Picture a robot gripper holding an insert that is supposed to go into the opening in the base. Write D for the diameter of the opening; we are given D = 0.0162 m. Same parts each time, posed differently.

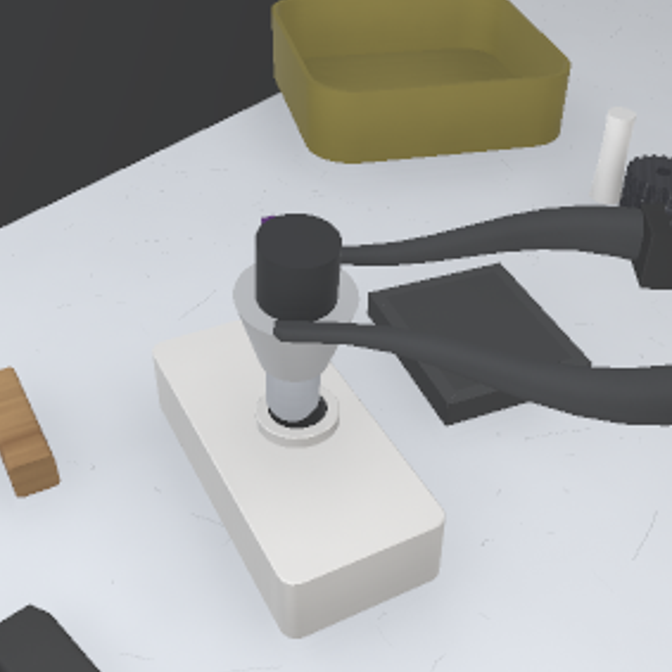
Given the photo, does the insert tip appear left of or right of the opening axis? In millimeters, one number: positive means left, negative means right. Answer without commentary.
1.7
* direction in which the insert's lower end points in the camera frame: [-0.13, 0.70, 0.70]

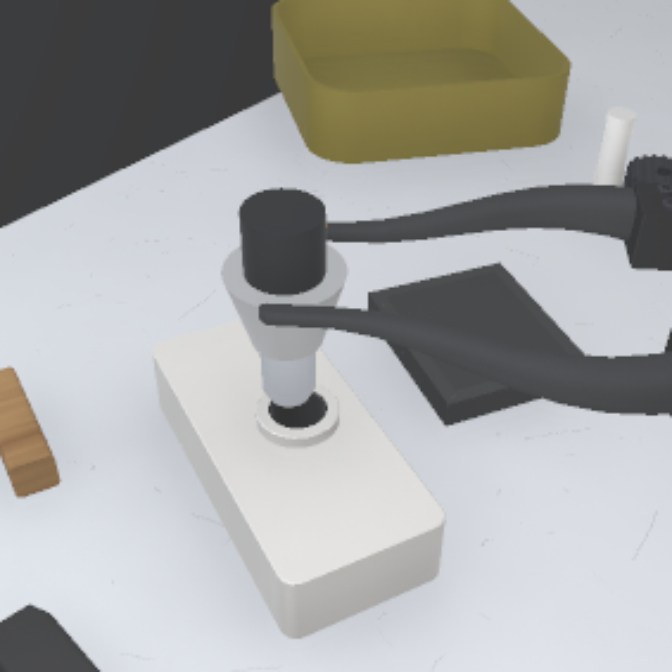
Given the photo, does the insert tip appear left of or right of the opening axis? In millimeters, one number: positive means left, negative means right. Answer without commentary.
2.3
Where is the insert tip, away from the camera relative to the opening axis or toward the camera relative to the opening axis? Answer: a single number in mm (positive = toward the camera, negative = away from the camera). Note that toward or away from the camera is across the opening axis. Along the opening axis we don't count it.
-1.4
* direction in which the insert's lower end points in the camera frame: [-0.07, 0.76, 0.65]

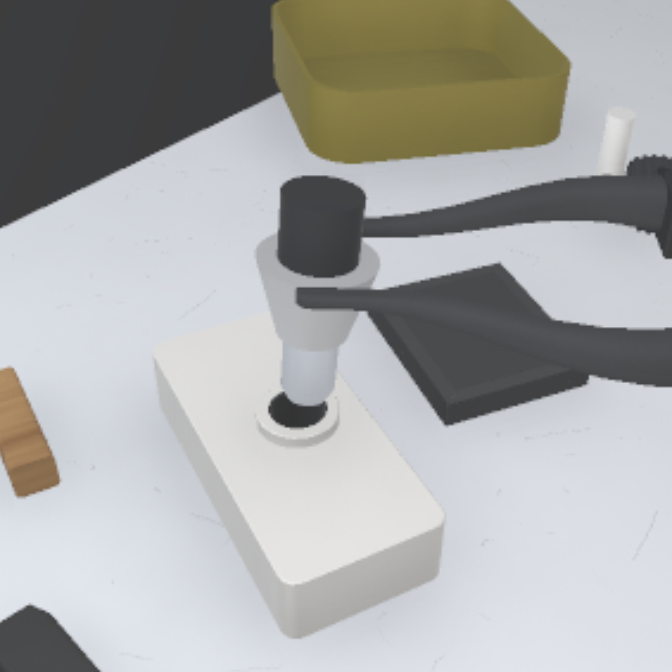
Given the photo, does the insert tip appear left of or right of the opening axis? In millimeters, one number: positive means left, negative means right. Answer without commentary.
-2.7
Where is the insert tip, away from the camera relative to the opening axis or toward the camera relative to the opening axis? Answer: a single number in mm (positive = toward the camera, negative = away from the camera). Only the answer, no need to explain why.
3.3
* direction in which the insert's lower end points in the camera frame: [-0.14, 0.83, 0.54]

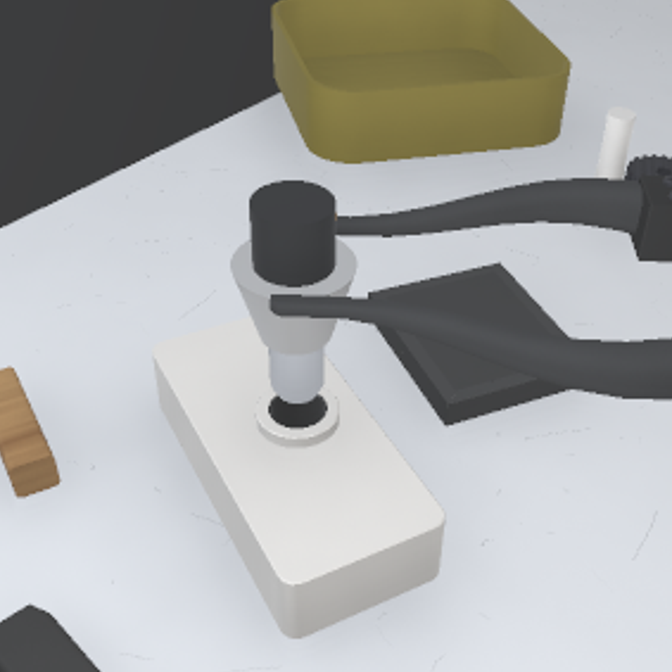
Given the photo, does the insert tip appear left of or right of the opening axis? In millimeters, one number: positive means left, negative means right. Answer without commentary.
0.0
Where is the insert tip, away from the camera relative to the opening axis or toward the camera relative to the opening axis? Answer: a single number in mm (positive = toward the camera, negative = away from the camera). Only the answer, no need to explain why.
0.0
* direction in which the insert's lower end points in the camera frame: [-0.07, 0.78, 0.63]
